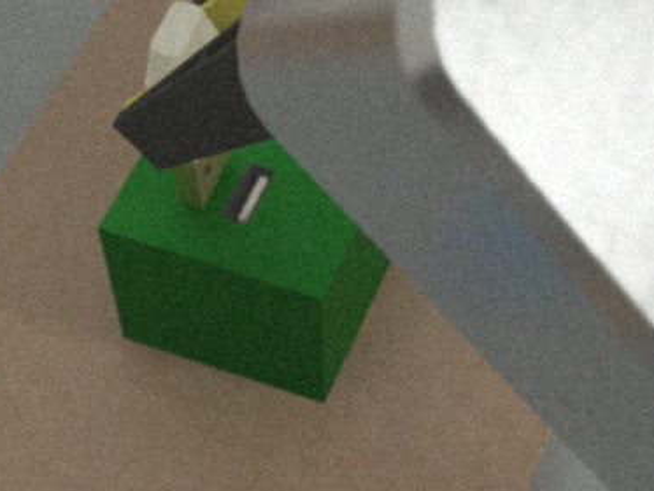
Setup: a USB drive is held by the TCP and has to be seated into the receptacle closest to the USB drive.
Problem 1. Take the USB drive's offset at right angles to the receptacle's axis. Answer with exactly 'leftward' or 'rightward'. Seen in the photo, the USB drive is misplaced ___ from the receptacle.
leftward
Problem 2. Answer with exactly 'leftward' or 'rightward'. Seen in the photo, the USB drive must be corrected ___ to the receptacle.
rightward
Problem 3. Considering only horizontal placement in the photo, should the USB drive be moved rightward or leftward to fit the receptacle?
It should be moved rightward.
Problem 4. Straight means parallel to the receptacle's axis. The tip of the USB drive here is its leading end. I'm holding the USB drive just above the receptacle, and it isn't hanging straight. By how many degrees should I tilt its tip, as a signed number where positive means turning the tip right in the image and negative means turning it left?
-2.3°
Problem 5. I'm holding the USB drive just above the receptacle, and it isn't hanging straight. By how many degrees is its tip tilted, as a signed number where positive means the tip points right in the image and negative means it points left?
2.3°
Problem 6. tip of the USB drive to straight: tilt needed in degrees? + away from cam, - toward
-4.5°
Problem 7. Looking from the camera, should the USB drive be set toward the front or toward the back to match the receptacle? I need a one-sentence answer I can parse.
It should be set toward the front.
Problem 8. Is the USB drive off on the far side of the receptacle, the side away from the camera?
Yes
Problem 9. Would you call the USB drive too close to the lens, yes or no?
No
